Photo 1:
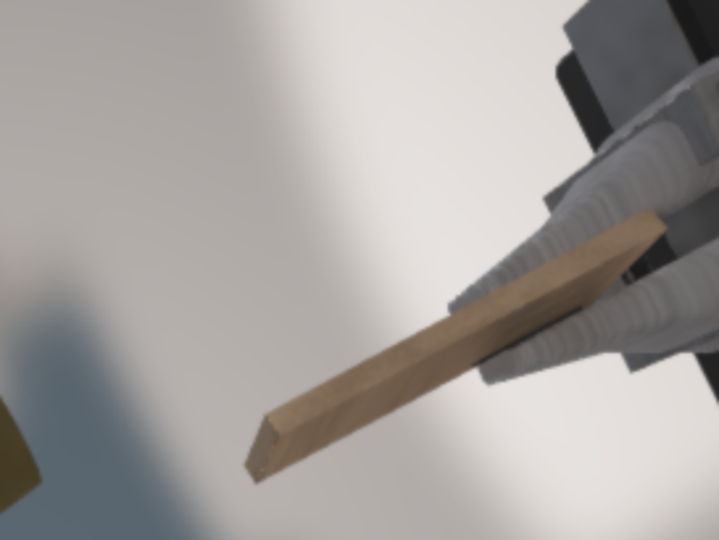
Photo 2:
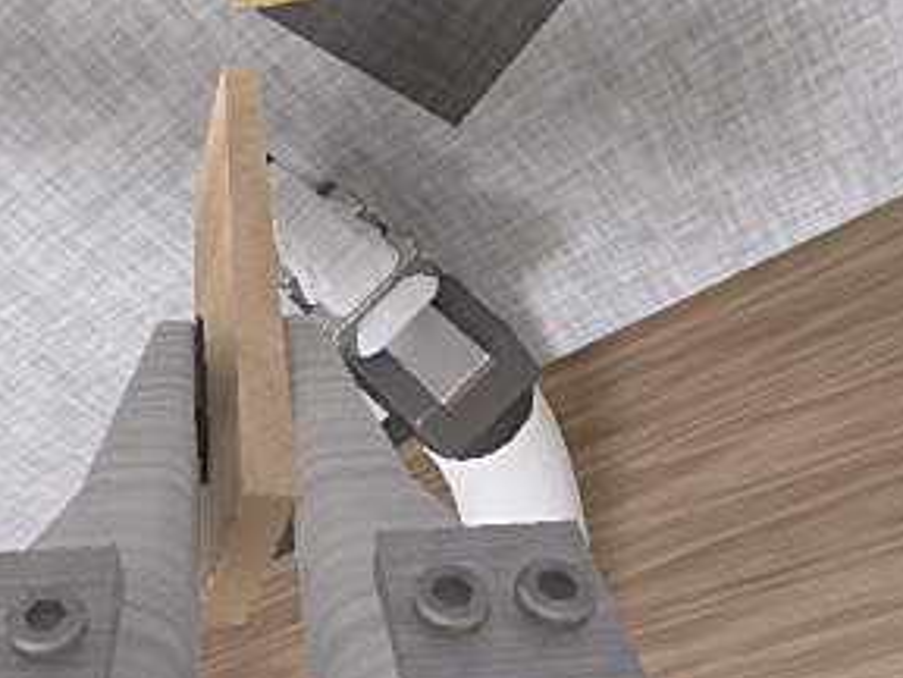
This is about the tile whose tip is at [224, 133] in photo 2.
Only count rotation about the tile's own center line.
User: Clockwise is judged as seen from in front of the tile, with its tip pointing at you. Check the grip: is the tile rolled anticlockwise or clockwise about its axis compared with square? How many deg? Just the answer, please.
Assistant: anticlockwise, 14.5 degrees

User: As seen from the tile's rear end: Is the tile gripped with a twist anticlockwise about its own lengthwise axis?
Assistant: no

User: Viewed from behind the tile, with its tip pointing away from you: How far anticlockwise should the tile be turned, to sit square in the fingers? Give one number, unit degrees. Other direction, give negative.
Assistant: 14.5
